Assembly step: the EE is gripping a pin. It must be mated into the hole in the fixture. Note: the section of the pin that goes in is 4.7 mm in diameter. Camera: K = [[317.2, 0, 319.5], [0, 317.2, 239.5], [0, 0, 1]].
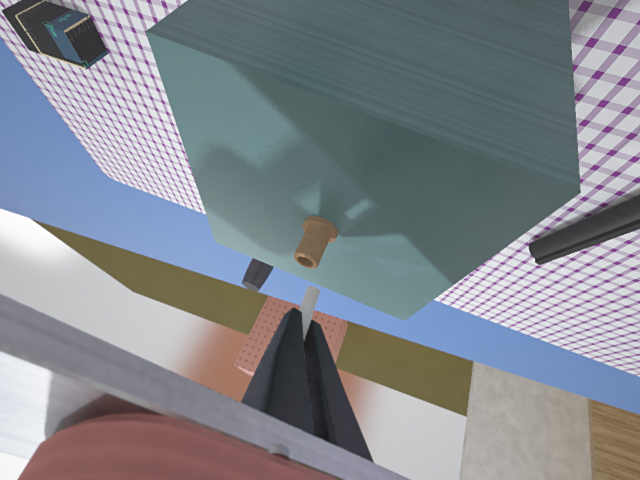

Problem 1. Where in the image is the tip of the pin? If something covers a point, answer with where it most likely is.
(313, 289)
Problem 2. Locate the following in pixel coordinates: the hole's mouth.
(305, 261)
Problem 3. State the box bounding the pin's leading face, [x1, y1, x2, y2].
[307, 285, 320, 292]
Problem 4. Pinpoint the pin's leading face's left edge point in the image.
(307, 287)
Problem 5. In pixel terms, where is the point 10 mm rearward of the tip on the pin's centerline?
(304, 316)
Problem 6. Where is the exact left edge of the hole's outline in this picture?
(297, 258)
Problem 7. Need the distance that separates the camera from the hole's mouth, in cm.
11.0 cm
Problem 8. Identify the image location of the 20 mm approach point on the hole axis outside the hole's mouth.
(281, 314)
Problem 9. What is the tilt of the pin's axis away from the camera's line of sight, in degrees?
67 deg
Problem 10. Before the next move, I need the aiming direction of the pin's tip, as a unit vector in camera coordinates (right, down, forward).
[0.29, -0.80, 0.53]
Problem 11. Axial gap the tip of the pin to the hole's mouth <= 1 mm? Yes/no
no
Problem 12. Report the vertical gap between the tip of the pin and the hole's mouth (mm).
7 mm
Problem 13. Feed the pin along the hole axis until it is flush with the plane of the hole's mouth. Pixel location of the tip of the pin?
(321, 271)
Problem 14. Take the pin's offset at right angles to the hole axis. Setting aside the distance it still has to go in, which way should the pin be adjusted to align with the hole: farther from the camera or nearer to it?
Nearer
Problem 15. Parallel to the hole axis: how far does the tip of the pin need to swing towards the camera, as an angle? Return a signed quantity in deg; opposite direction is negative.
2
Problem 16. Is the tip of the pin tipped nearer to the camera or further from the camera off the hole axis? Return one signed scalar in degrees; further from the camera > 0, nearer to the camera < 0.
2
